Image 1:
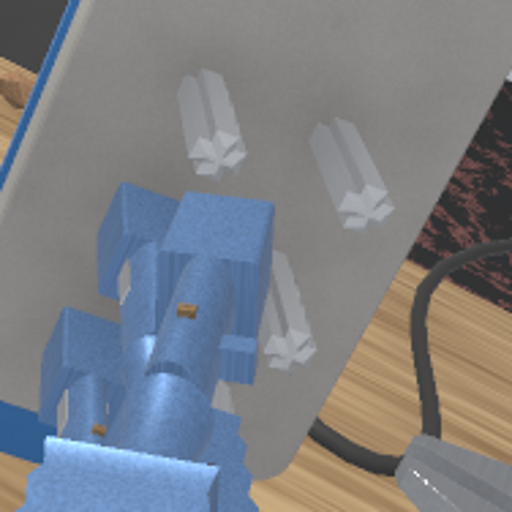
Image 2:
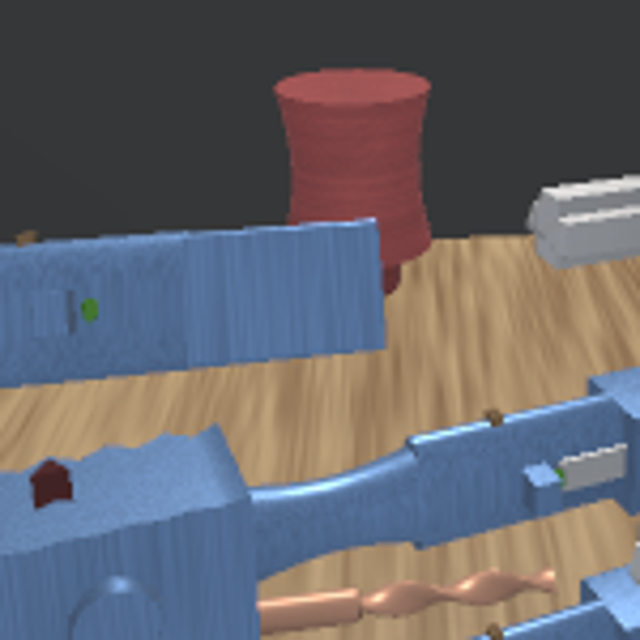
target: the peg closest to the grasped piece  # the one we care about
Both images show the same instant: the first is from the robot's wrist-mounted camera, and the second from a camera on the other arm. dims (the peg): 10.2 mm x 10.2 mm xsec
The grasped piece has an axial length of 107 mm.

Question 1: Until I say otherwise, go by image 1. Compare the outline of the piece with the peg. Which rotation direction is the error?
Counterclockwise
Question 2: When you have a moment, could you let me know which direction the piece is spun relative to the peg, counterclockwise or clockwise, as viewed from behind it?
Counterclockwise
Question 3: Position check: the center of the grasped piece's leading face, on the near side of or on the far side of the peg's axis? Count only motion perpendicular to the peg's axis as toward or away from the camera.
Far side
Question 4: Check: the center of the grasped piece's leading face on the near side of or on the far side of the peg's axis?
Far side
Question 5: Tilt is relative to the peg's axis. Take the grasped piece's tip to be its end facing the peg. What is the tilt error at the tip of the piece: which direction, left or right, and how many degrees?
Right, 14°
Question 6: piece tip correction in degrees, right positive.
-14
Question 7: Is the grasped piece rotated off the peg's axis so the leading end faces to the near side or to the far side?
Far side
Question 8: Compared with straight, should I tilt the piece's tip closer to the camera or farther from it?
Closer to the camera.
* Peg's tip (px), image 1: (218, 161)
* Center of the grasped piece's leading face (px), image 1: (227, 237)
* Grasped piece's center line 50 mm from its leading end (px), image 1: (173, 403)
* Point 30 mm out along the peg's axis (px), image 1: (238, 243)
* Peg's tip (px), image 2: (536, 231)
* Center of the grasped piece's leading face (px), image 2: (381, 283)
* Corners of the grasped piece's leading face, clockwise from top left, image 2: (377, 218), (387, 350), (384, 342), (375, 222)
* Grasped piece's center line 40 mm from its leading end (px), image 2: (42, 313)
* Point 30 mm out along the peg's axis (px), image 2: (316, 264)
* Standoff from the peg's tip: 22.0 mm
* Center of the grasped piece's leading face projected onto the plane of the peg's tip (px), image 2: (538, 257)
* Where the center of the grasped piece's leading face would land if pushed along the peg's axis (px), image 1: (214, 177)
